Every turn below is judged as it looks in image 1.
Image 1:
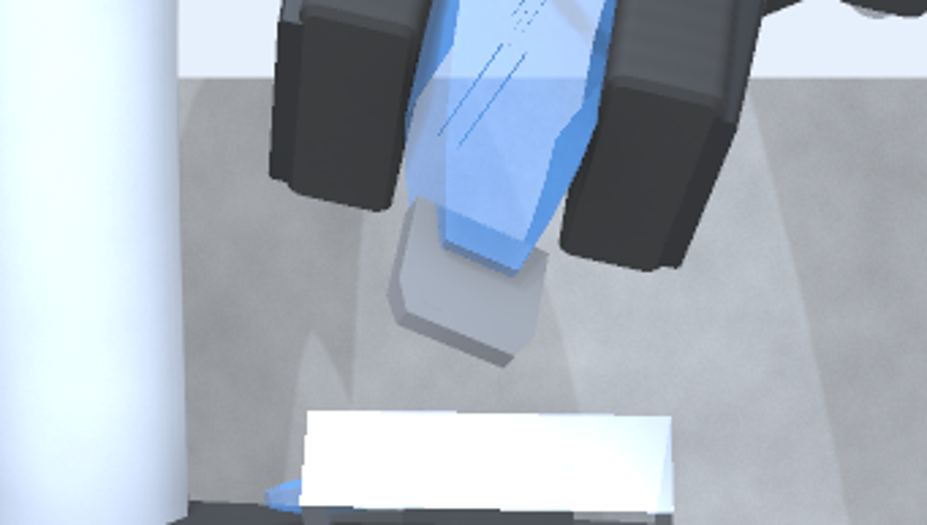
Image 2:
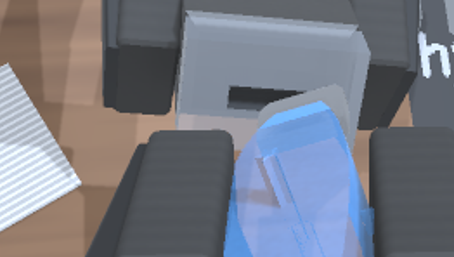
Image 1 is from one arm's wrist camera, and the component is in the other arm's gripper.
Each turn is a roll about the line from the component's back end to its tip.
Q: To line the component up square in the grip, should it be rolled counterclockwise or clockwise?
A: Counterclockwise

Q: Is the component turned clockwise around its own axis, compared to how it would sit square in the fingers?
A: Yes
